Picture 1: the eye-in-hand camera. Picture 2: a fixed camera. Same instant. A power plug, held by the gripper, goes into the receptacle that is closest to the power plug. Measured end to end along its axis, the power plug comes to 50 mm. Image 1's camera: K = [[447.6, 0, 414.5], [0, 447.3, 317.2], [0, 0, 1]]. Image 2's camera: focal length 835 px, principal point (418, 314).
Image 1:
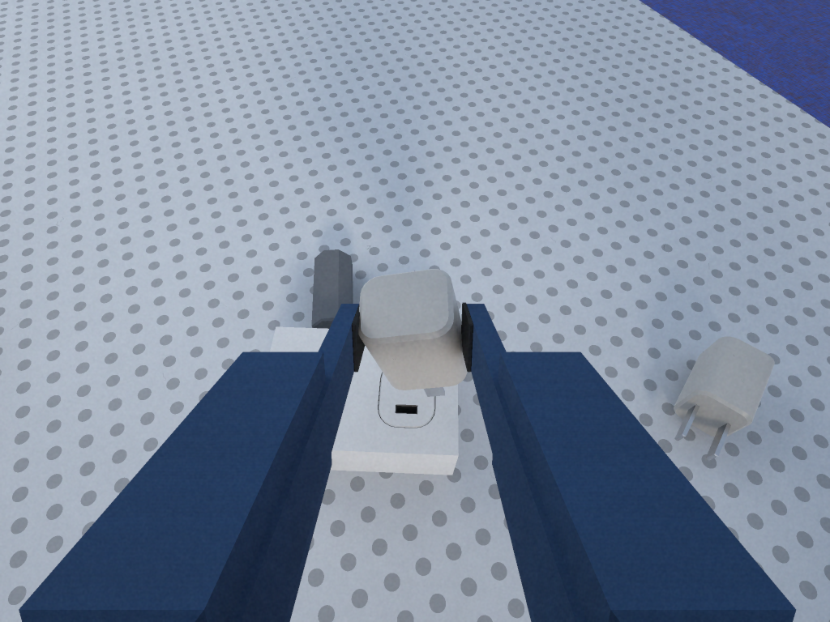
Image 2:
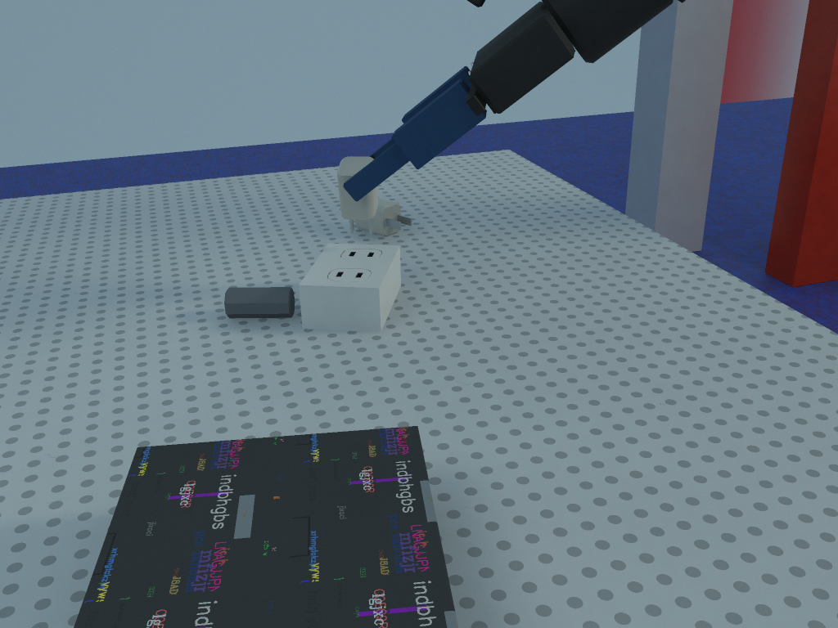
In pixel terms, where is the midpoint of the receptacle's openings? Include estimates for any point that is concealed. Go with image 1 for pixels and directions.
(407, 393)
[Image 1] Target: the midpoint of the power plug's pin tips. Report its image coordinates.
(436, 378)
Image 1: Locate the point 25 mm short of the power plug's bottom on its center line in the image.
(422, 346)
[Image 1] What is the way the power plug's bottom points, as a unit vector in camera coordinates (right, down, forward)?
[0.21, 0.51, 0.83]
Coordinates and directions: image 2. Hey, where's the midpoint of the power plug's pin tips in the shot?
(361, 231)
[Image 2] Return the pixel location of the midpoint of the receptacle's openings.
(361, 254)
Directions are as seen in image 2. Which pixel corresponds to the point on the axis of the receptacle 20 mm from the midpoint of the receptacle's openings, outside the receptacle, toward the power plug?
(360, 226)
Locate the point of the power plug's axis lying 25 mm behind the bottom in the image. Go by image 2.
(359, 199)
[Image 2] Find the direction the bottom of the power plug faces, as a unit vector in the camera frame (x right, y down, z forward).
[0.04, 0.80, 0.60]
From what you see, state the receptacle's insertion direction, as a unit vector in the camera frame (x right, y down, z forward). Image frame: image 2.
[0.02, 0.91, 0.42]
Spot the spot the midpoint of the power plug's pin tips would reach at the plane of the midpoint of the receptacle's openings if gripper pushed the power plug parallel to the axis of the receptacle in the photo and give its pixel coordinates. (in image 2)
(362, 248)
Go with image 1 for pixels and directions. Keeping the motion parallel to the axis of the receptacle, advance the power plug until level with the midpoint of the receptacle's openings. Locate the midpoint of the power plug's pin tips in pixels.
(434, 391)
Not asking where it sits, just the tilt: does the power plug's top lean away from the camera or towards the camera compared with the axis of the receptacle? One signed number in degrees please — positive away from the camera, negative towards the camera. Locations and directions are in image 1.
-1
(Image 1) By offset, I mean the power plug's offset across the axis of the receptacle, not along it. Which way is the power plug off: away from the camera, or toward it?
away
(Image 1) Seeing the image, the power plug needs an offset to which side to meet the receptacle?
The left
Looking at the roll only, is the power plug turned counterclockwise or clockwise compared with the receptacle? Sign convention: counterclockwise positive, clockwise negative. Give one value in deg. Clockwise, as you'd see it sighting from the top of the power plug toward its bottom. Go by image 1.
2
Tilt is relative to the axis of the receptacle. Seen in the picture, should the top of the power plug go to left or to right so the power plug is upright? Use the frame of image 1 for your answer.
right
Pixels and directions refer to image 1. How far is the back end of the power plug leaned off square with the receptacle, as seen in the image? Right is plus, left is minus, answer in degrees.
-12°
